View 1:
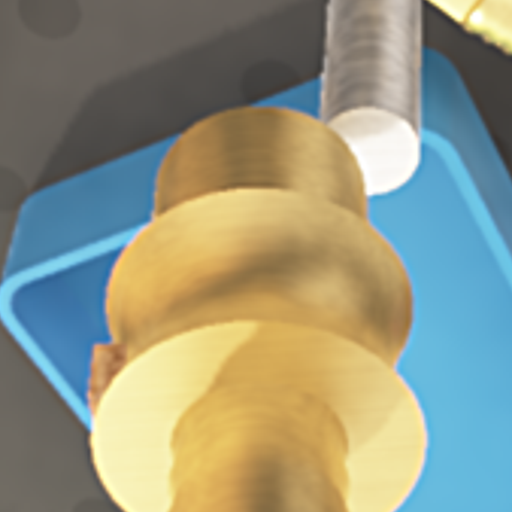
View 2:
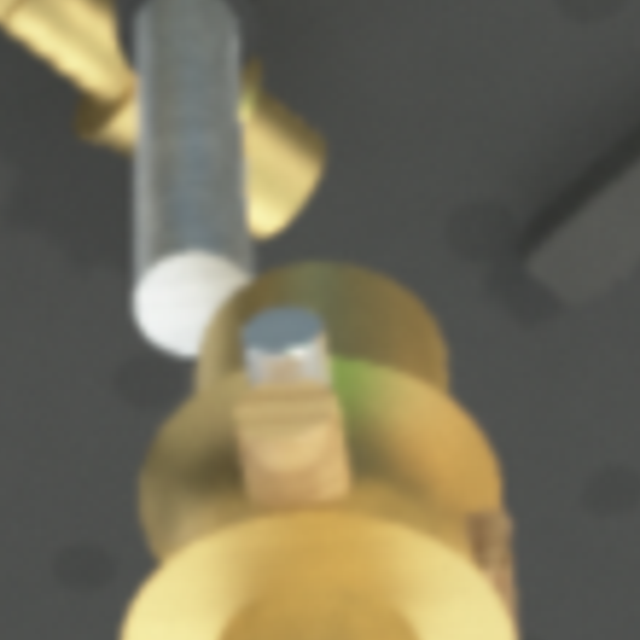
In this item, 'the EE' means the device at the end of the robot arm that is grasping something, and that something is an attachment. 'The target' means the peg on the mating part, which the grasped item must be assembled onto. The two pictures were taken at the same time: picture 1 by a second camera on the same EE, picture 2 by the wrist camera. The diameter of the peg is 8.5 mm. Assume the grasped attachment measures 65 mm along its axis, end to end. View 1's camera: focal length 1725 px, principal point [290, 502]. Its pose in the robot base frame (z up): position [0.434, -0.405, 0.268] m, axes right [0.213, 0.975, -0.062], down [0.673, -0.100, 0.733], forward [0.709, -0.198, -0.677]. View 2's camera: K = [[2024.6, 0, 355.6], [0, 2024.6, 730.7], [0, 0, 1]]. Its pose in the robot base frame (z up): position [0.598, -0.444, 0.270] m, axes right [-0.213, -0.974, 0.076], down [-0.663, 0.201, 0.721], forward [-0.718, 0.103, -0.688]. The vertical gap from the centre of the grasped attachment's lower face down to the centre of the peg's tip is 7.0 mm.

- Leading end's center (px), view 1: [261, 194]
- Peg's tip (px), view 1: [367, 151]
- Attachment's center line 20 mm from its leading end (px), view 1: [260, 363]
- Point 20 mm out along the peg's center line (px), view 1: [359, 310]
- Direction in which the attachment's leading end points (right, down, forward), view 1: [-0.01, -0.73, 0.68]
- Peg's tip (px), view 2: [196, 305]
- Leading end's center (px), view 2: [321, 365]
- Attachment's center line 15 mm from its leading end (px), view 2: [320, 509]
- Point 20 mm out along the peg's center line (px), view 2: [203, 487]
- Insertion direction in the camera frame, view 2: [-0.08, -0.72, 0.69]
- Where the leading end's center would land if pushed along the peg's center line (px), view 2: [315, 306]
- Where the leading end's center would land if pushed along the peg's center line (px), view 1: [267, 142]

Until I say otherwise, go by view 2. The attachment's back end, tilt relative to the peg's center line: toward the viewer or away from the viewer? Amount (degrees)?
0 deg

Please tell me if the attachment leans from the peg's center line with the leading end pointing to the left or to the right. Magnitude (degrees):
4 deg right

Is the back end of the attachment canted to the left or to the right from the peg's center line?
Left

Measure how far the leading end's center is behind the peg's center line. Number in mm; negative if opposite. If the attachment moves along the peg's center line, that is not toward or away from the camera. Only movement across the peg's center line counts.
0.7
